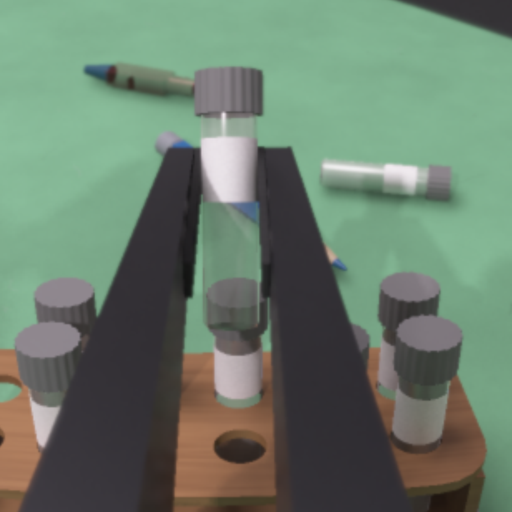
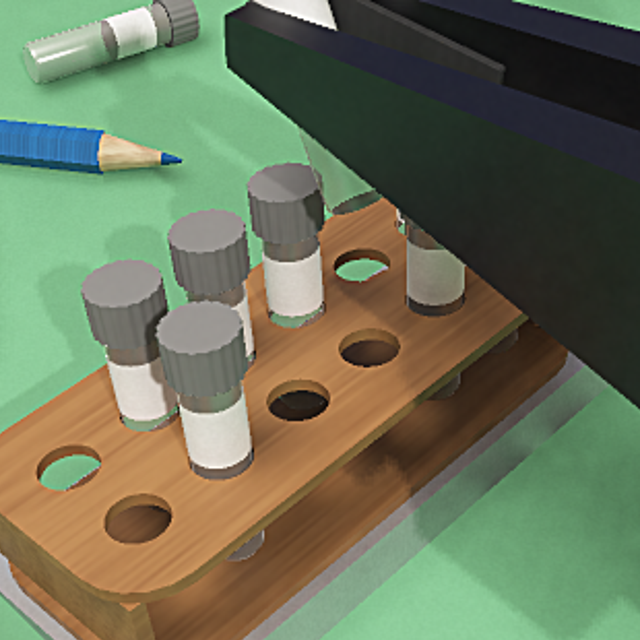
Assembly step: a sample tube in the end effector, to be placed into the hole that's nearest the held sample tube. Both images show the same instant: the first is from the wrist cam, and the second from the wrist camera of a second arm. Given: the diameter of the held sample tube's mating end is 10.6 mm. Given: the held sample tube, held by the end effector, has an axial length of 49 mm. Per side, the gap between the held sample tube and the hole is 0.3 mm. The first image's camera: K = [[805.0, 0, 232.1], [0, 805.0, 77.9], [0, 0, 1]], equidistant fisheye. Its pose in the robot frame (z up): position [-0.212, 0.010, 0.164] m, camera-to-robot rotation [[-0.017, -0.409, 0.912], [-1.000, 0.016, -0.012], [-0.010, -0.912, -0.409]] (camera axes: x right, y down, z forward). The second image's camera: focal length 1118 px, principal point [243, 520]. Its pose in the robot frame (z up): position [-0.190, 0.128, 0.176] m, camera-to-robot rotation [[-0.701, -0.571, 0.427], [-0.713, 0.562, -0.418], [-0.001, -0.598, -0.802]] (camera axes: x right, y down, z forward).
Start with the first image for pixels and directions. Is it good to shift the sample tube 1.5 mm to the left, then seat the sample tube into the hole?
Not yet. That move goes the wrong way. Swing the sample tube's back end 24° toward the viewer, pivoting on its tip. Shift the sample tube 1.5 mm to the right. Then push it straight in.

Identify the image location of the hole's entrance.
[240, 446]

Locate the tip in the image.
[231, 326]

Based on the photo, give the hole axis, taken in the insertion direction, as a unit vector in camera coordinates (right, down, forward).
[0.01, 0.97, 0.26]

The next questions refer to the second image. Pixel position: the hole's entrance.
[369, 347]

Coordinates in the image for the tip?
[359, 202]

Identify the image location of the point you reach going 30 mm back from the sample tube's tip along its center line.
[294, 15]

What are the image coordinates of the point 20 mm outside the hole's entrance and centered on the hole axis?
[365, 254]

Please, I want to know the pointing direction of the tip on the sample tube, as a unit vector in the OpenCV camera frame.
[0.37, 0.81, 0.44]

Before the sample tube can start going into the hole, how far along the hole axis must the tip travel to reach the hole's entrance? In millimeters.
30.9 mm

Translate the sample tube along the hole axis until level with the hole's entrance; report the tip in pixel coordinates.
[365, 352]

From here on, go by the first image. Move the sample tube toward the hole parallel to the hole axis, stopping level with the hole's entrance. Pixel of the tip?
[233, 447]

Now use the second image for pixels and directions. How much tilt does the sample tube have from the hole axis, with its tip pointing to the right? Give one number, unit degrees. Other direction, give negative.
17

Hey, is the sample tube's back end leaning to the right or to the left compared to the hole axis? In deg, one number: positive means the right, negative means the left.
-17

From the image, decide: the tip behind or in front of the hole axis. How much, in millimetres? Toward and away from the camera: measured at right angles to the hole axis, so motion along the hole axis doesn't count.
In front, 1.3 mm

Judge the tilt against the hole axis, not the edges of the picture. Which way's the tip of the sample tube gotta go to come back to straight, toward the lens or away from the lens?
Away

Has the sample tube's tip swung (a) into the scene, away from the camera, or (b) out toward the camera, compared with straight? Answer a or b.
b
